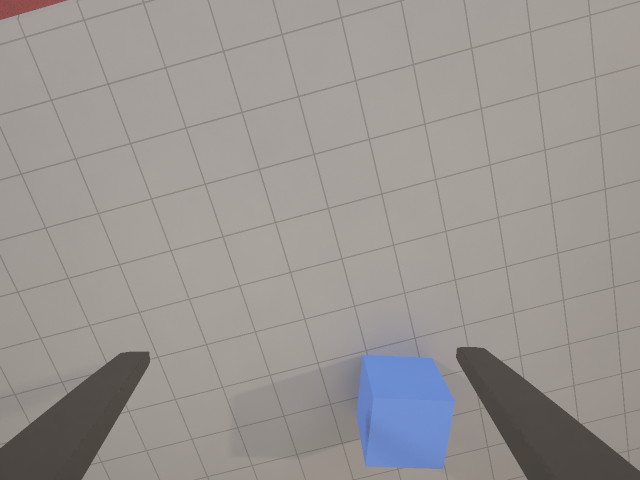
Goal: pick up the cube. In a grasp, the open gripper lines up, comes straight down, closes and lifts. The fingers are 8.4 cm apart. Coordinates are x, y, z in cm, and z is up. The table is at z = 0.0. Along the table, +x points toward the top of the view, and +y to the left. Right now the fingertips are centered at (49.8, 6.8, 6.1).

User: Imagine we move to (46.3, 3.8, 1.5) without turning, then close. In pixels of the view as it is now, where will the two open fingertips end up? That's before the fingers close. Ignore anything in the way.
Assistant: (275, 374) and (484, 371)

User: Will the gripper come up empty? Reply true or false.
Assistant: true

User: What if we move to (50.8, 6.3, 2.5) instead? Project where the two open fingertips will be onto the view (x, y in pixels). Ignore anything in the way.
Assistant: (197, 276) and (438, 274)
